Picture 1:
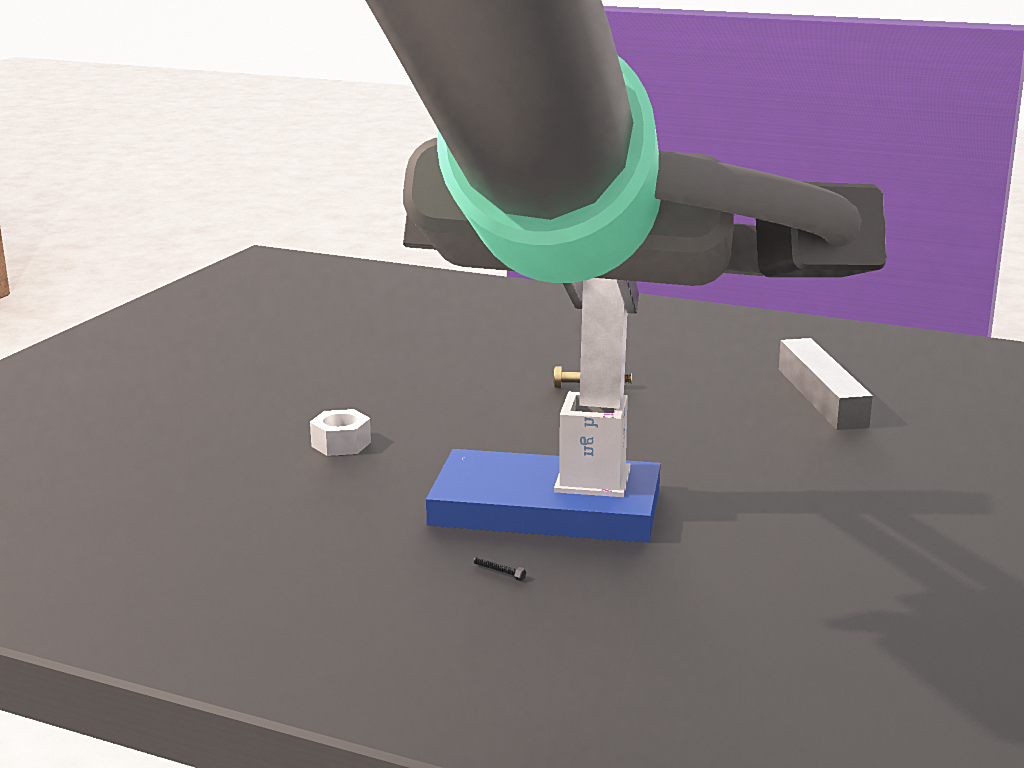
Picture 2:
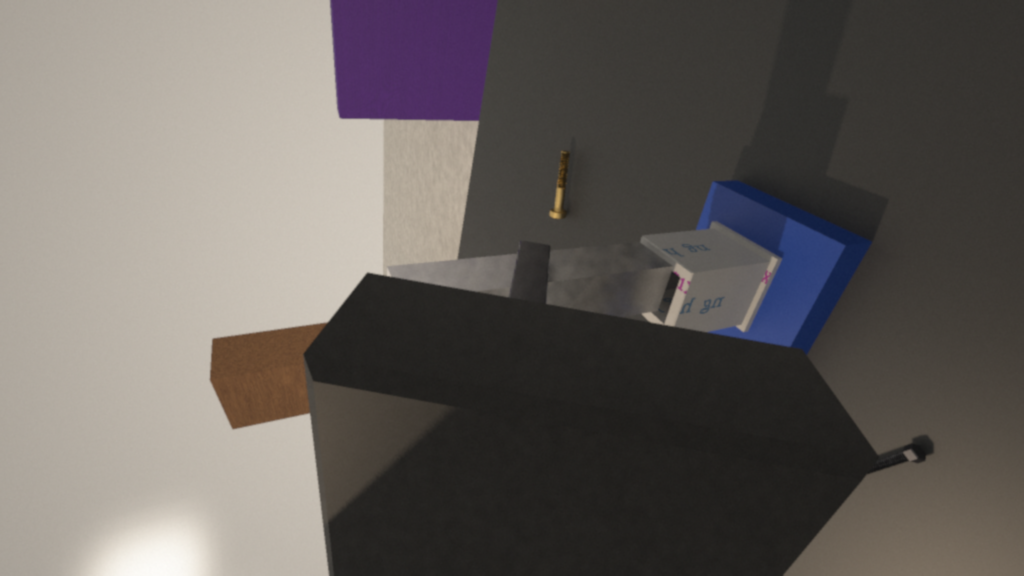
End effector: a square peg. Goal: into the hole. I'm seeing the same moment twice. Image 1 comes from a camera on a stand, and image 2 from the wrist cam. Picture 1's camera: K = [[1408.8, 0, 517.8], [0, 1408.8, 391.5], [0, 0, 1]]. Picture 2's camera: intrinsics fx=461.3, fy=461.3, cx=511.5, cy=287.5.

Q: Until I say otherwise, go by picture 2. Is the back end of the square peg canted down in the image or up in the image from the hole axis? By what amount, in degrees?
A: 0°
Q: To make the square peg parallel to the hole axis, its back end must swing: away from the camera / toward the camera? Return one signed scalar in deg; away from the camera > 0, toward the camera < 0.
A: 1
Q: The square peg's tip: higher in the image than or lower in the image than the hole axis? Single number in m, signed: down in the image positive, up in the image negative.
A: -0.0040
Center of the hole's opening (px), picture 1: (594,404)
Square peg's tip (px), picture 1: (601,399)
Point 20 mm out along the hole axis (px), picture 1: (595,361)
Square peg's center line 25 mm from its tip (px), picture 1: (603,346)
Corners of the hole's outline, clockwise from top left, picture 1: (575,394), (618,397), (613,413), (570,411)
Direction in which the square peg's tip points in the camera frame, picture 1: [-0.01, 0.92, 0.39]
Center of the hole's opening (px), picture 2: (654,286)
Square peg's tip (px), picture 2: (648,276)
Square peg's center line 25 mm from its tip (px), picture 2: (588,284)
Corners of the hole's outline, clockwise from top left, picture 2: (645,250), (680,277), (664,324), (632,295)
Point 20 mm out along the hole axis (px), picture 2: (606,294)
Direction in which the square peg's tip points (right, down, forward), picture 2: [0.91, -0.12, 0.41]
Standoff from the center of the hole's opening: 0.0015 m
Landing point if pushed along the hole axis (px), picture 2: (651,275)
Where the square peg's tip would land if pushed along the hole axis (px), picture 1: (601,402)
